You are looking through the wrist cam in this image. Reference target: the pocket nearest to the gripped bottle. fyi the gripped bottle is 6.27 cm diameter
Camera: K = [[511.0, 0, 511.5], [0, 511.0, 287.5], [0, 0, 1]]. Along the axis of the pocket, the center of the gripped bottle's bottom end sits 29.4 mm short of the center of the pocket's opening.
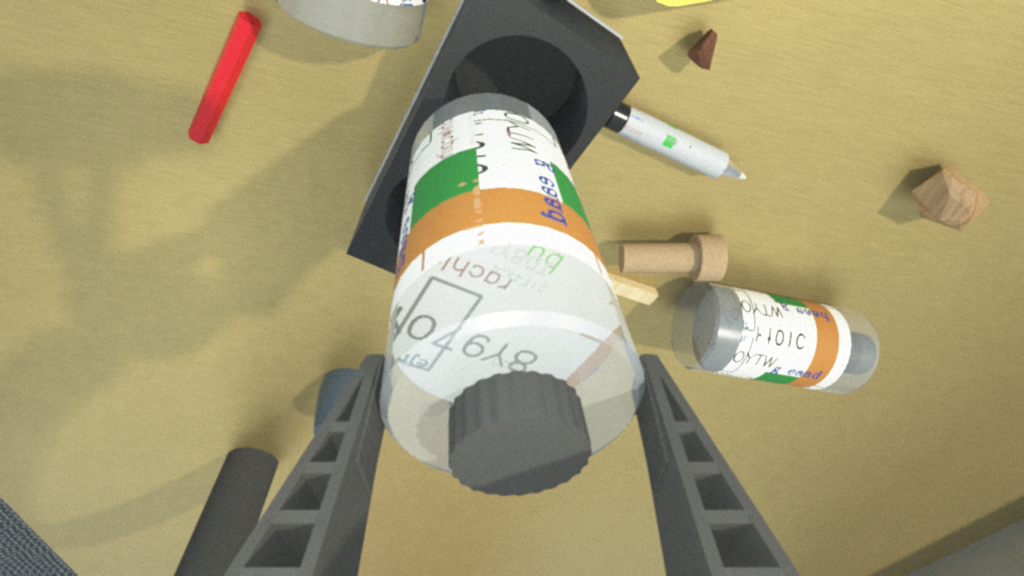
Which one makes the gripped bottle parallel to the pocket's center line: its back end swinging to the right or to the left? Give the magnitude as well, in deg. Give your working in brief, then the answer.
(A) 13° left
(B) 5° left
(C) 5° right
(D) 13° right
Leading end at x=486, y=166
50 mm back along its center line: x=494, y=234
If it were straight, that would be at x=481, y=238
The difference has a component of 13.0 px to the right
At about 2.89 px/mm, that's 13.0 / 2.89 = 4.5 mm
Its back end leans asin(4.5 / 50) = 5° that way, so its leading end points to the left
So: B

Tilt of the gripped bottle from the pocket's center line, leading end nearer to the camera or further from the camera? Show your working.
If it were straight, the gripped bottle would be seen about 29° from end-on
It's seen about 27° from end-on
Its back end leans 29 - 27 = 2° nearer to the camera, so its leading end points further from the camera
So: further

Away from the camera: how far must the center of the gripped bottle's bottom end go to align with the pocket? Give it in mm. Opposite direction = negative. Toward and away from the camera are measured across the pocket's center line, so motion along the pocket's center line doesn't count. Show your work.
Leading end at x=486, y=166, pocket at x=516, y=111
Gap along the axis ≈ 29.4 mm
Pushed straight in, it lands at x=489, y=134
Its miss has a component of 24.2 px further from the camera
Scale that way ≈ 2.1 px/mm
Offset = 24.2 / 2.1 = 11.5 mm
So: -11.5
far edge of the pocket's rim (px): x=513, y=174
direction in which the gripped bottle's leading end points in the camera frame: [-0.09, -0.65, 0.76]
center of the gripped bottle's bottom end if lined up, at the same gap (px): x=516, y=142
